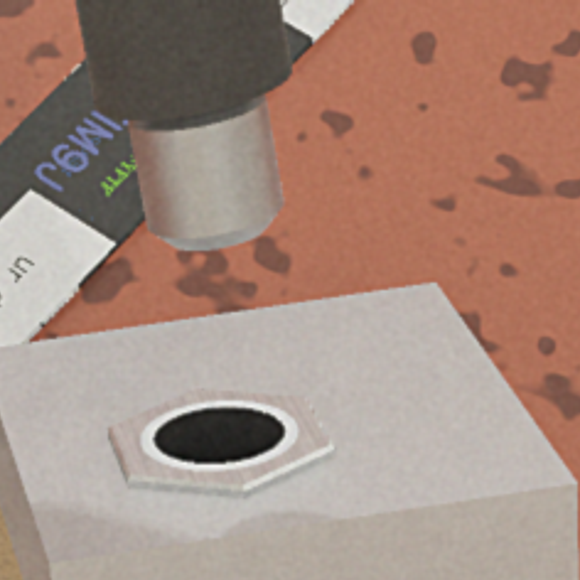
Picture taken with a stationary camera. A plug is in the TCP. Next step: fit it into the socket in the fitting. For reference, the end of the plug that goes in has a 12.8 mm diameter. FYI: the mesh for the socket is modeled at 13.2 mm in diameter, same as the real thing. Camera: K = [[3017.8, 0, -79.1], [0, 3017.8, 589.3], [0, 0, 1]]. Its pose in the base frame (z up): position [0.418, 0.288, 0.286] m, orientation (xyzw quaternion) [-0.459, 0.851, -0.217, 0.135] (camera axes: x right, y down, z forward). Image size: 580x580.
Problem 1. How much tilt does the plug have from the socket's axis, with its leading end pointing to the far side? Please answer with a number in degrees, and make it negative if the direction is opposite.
-5
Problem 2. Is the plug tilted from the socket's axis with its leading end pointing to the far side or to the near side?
Near side
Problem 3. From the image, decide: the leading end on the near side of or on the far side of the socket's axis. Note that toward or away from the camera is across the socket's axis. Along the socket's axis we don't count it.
Near side
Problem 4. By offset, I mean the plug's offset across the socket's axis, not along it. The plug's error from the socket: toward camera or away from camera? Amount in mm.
Toward camera, 8.1 mm.
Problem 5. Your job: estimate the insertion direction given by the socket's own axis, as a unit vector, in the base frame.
[-0.49, 0.22, -0.85]
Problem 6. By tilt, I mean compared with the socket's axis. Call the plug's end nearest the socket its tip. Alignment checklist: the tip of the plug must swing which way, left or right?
left
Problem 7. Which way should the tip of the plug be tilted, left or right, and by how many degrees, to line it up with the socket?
Left, 6 degrees
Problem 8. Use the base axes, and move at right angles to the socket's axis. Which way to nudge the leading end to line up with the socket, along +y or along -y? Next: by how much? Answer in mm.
-y, 3.0 mm
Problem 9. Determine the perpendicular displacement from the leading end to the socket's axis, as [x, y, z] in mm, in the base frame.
[6.3, -3.0, -4.4]
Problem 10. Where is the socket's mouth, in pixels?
(219, 435)
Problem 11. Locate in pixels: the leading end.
(218, 233)
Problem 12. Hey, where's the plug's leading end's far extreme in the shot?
(218, 219)
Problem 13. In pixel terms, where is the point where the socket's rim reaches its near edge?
(221, 464)
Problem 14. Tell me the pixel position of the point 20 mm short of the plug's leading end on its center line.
(181, 24)
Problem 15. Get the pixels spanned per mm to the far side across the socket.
4.4
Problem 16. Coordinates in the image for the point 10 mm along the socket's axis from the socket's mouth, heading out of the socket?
(212, 343)
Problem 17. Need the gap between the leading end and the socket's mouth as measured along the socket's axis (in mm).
24.7 mm
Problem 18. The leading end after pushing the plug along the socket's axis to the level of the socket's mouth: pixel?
(234, 471)
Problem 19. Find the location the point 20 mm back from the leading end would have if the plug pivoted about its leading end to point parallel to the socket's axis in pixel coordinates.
(205, 26)
